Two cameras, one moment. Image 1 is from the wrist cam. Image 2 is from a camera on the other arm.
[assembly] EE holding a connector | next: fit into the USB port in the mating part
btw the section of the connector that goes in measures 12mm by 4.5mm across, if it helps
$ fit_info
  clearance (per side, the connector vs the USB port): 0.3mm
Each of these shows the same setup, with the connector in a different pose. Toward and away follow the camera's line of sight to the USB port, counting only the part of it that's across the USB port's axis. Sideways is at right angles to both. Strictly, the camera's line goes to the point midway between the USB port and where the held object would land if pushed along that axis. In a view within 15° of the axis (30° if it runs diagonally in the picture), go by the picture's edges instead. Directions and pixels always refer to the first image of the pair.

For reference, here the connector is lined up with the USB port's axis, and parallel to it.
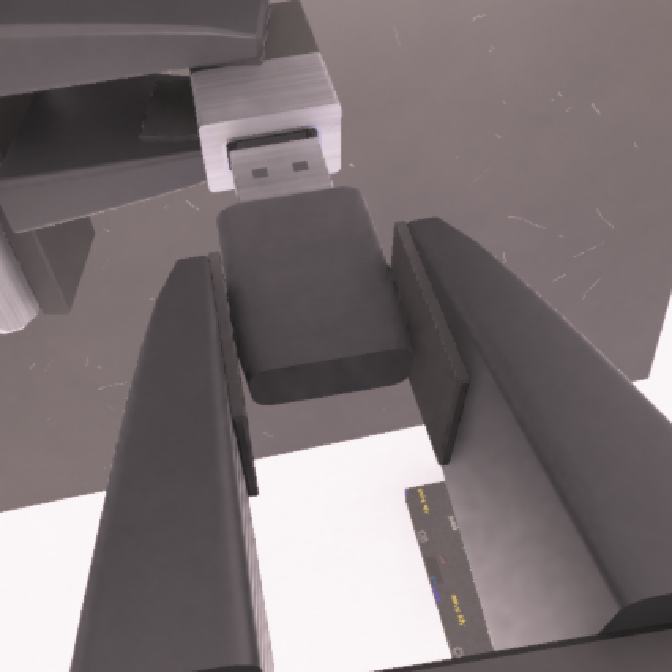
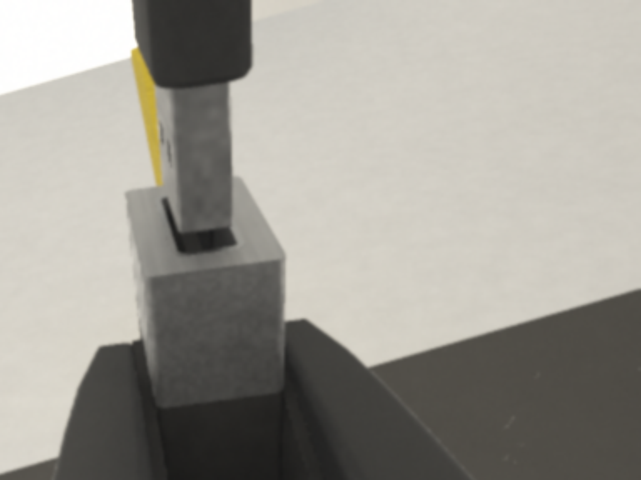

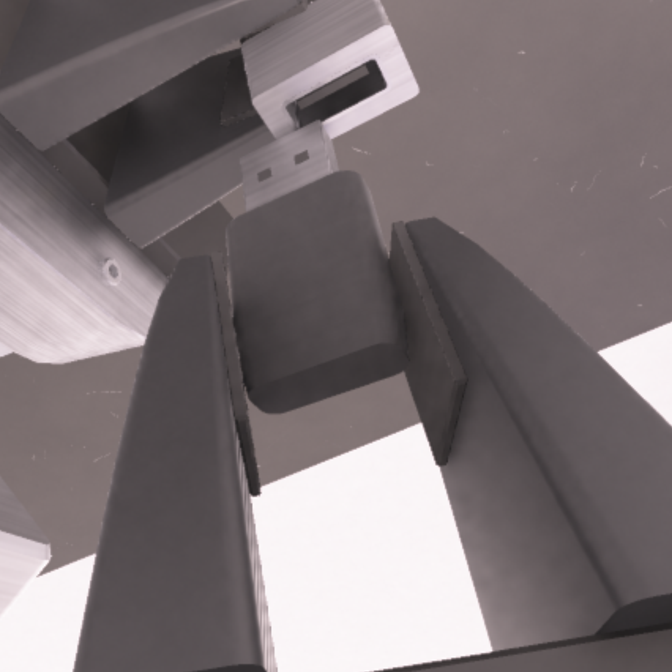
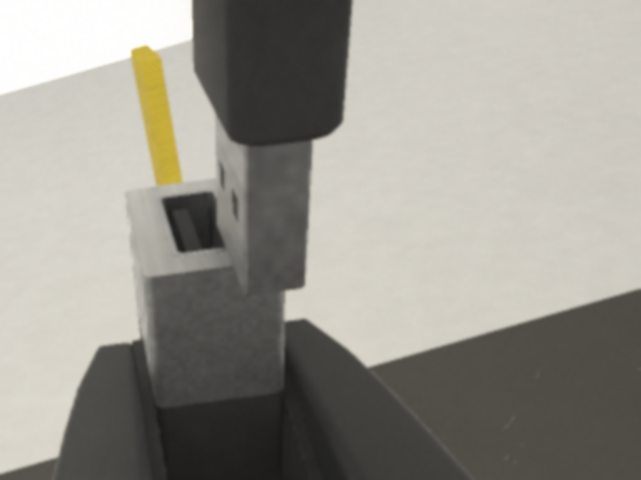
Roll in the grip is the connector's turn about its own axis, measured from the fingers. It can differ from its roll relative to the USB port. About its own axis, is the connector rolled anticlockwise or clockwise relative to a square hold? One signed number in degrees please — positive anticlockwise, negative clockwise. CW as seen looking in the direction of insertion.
23
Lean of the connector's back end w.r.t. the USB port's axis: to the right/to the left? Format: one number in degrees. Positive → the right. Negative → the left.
-2
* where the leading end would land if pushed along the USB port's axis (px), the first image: (284, 147)

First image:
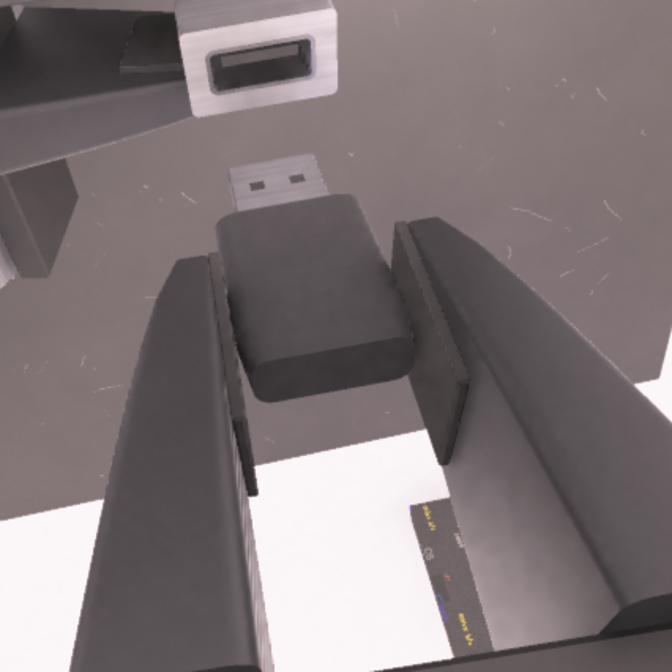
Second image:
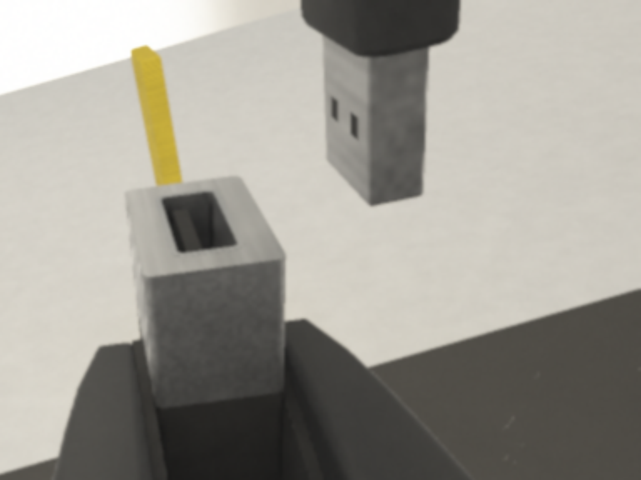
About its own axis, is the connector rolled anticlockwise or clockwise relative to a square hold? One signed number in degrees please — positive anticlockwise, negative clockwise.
0
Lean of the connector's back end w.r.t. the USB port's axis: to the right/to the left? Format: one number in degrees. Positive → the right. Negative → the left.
2
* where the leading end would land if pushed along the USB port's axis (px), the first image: (269, 165)

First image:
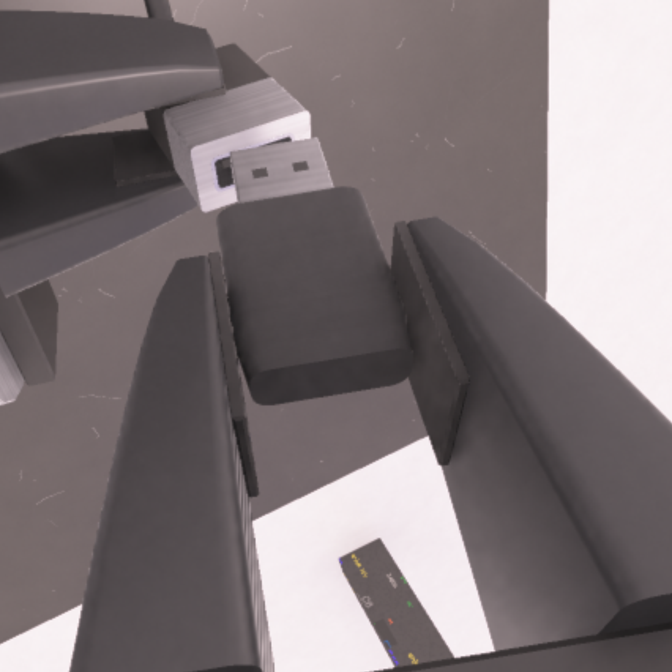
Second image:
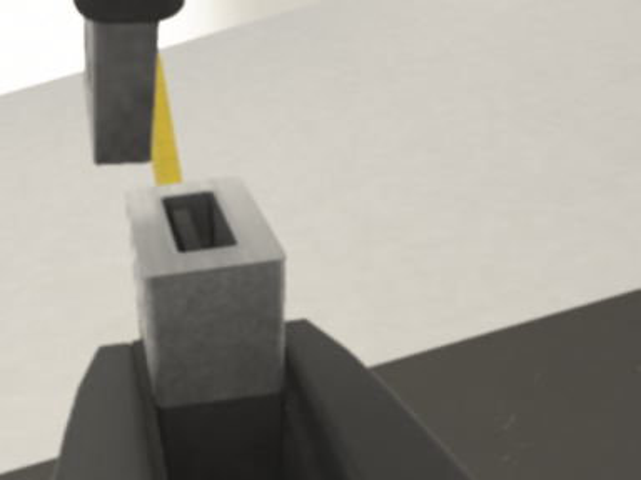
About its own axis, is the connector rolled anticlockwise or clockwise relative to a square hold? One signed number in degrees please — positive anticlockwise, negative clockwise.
0
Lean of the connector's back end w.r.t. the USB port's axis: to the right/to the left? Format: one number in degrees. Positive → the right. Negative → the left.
-17
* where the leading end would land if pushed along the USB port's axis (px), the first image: (247, 126)

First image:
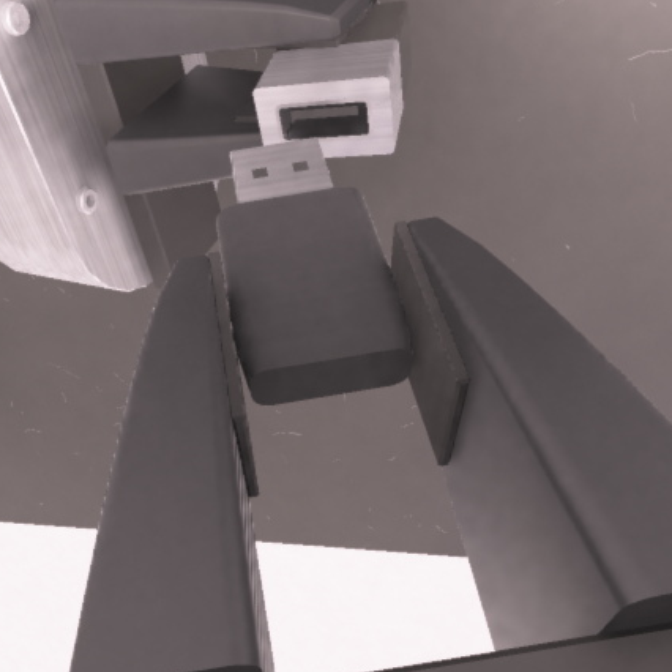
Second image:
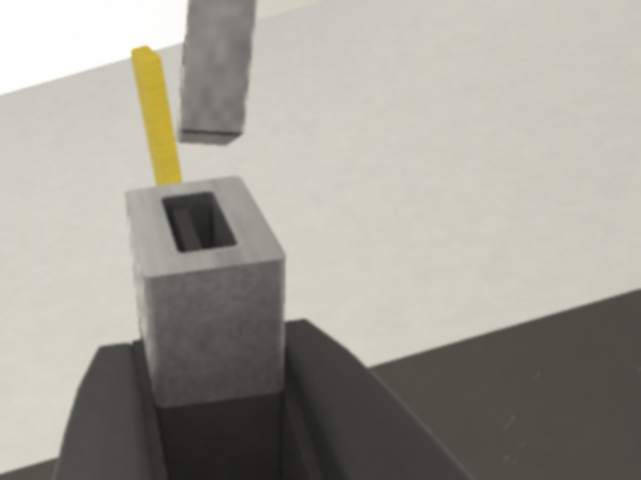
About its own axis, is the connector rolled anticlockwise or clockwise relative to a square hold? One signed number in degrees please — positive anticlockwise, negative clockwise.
0
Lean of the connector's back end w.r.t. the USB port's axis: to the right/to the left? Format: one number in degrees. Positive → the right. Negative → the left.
23
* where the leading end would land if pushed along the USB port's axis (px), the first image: (287, 126)

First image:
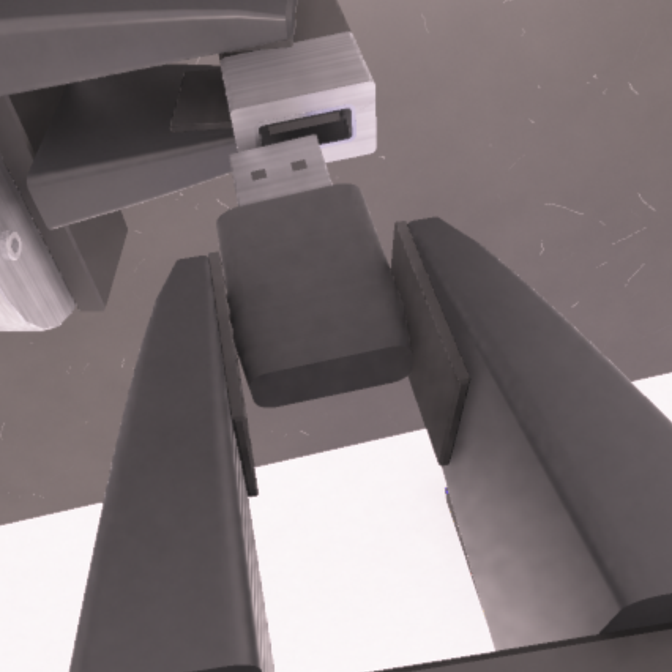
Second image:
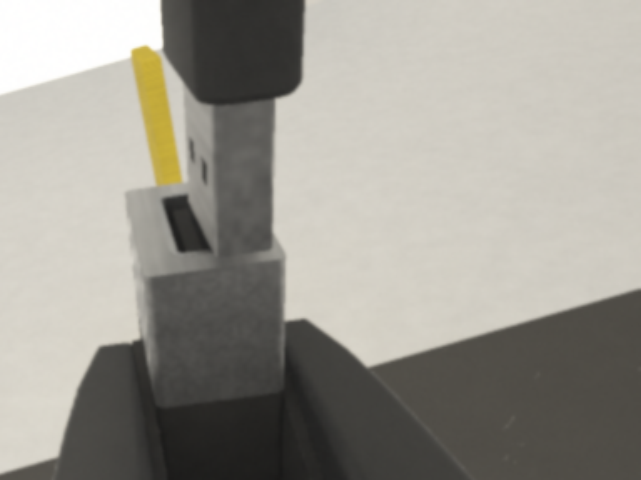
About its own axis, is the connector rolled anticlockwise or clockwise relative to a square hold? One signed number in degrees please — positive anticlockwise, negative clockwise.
5
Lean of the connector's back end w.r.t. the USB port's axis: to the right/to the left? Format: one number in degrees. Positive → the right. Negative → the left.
0
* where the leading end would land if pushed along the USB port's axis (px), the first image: (272, 150)
